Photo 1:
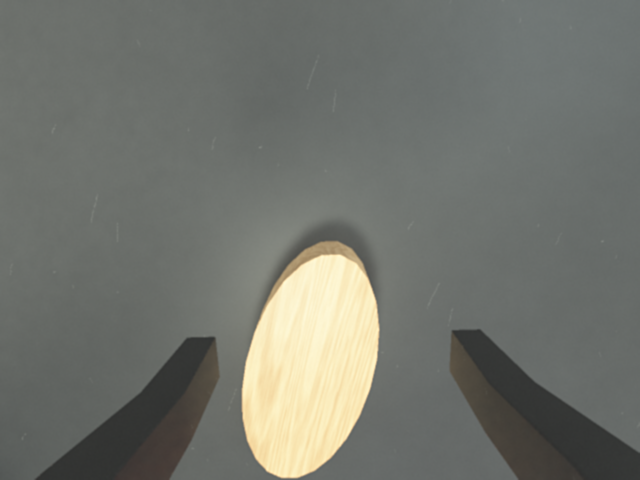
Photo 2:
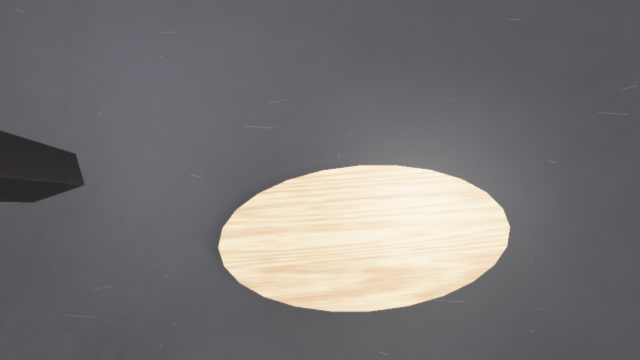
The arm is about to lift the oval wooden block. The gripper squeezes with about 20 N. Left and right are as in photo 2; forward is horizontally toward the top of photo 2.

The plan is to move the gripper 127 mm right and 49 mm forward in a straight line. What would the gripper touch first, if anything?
Nothing
